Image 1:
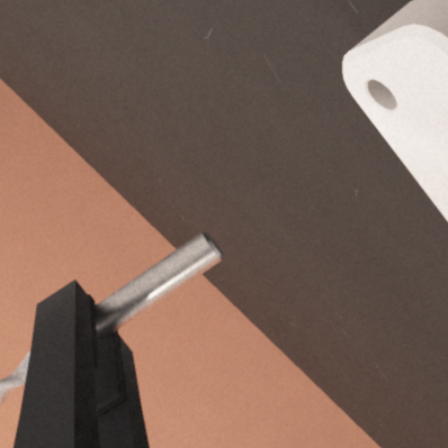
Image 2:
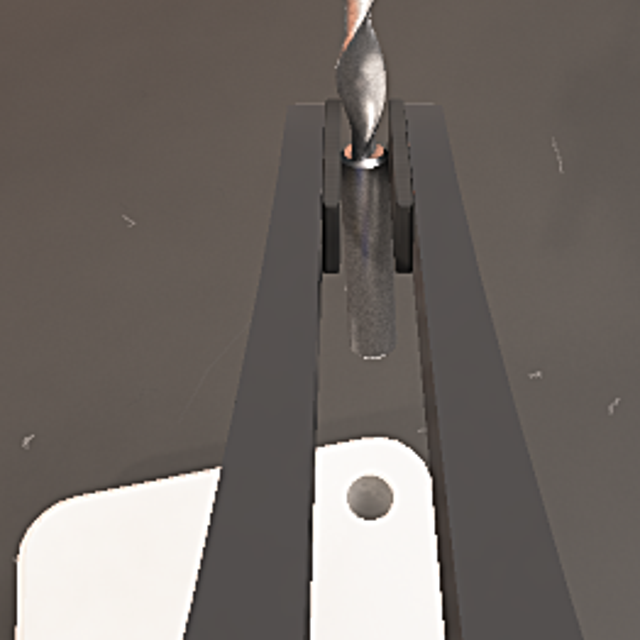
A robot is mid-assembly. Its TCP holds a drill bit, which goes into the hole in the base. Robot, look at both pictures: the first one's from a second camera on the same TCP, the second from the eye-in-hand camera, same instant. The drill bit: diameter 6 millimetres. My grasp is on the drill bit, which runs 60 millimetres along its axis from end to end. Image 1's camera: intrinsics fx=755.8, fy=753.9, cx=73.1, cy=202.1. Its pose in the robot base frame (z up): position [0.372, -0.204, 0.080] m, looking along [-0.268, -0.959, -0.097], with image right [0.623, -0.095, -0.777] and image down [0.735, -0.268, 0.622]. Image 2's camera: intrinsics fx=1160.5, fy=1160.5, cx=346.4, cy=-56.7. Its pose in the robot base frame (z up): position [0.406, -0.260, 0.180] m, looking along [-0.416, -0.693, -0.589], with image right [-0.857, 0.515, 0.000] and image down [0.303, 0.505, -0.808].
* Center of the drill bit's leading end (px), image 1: (215, 243)
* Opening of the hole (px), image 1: (380, 95)
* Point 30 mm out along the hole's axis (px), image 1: (256, 198)
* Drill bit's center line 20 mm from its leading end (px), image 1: (122, 306)
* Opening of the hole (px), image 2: (370, 496)
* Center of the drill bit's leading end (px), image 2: (373, 346)
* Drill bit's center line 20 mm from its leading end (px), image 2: (366, 204)
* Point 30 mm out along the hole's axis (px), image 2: (372, 377)
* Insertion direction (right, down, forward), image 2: [0.00, 0.81, 0.59]
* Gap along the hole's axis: 42 mm
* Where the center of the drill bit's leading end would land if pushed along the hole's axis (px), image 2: (369, 518)
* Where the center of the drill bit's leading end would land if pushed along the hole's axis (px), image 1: (393, 96)

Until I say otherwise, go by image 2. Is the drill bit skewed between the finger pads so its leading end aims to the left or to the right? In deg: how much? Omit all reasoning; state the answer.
2.7° right

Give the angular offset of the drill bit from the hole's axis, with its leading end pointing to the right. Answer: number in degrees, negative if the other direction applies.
3.4

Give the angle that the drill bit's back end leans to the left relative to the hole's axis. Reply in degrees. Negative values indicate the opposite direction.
3.4

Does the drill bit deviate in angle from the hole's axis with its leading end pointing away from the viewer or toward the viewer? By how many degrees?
19.1° toward

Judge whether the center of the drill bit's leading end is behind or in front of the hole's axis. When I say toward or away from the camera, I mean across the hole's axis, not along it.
In front

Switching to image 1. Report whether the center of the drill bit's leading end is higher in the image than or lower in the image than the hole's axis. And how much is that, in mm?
2 mm lower

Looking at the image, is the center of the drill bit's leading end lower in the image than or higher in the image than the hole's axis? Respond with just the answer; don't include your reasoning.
Lower
